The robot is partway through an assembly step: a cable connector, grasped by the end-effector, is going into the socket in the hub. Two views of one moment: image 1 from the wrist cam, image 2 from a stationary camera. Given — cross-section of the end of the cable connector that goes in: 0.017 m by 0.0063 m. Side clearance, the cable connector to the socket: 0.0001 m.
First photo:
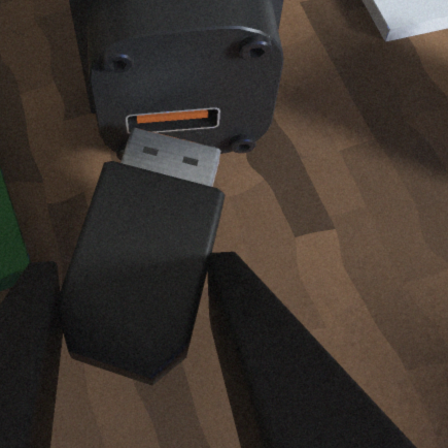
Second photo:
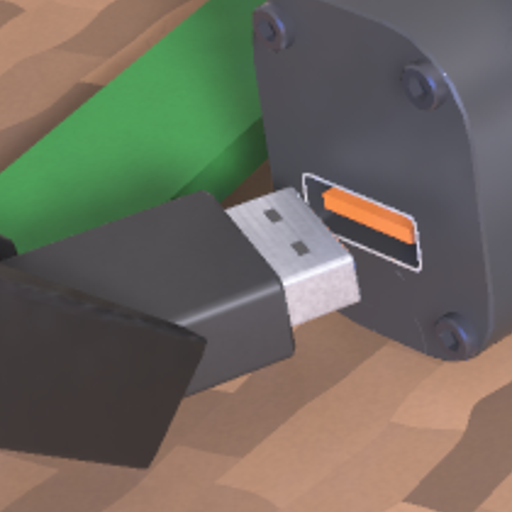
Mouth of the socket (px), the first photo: (172, 121)
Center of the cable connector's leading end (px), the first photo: (175, 144)
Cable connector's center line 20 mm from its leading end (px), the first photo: (146, 243)
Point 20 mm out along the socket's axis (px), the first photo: (183, 217)
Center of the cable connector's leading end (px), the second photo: (326, 242)
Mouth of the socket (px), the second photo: (361, 221)
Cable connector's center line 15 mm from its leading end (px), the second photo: (194, 291)
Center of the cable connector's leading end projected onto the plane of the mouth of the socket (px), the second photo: (361, 222)
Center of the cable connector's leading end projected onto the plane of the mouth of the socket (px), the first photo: (172, 121)
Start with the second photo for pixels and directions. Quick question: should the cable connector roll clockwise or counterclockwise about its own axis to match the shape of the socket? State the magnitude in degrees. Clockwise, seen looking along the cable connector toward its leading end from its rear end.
2° counterclockwise
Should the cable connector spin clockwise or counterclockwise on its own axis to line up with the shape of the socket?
Counterclockwise
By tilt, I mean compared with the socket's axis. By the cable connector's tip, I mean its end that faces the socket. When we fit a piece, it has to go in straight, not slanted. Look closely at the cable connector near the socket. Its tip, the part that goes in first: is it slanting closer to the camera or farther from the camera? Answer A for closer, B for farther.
A
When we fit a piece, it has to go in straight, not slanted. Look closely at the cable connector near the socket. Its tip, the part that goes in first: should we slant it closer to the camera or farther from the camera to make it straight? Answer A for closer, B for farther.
B
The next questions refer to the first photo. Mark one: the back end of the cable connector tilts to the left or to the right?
left
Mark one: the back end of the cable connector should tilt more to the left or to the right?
right
